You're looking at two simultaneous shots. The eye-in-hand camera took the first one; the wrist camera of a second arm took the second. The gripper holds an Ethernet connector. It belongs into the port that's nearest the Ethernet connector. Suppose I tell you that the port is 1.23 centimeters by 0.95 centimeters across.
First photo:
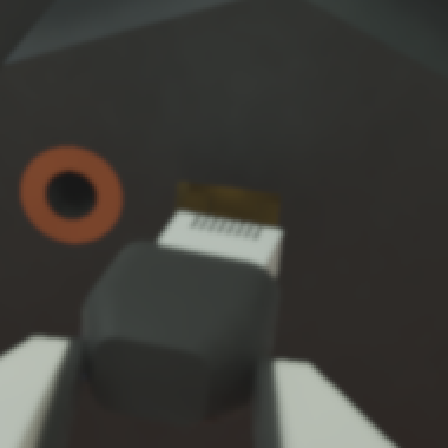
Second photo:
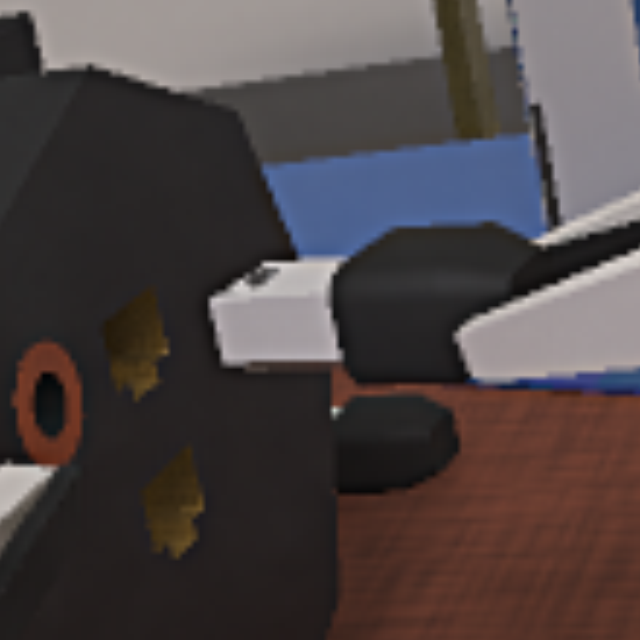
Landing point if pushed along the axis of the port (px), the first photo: [237, 205]
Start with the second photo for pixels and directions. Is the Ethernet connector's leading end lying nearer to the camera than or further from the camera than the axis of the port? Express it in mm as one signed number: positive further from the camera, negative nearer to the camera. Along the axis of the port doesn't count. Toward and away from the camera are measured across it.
0.7
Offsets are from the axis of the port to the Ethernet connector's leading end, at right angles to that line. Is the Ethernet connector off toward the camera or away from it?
away
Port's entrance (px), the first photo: [226, 215]
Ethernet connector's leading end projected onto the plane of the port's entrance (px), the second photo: [136, 320]
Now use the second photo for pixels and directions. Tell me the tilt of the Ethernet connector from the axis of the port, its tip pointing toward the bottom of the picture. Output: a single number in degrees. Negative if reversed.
-2
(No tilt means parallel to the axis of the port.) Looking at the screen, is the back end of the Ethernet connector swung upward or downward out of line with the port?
downward
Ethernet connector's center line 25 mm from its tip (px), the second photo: [465, 301]
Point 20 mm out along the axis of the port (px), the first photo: [207, 288]
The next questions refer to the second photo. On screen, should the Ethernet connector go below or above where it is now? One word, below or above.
below
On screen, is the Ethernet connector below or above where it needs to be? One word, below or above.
above
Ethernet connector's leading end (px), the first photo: [227, 248]
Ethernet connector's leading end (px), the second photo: [243, 311]
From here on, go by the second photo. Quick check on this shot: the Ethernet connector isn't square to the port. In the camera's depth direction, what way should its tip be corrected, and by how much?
Toward the camera, 7°
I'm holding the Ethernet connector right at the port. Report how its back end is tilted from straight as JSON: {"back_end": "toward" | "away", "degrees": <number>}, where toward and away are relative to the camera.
{"back_end": "toward", "degrees": 7}
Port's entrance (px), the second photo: [134, 337]
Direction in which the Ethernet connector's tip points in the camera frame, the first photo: [0.24, -0.40, 0.89]
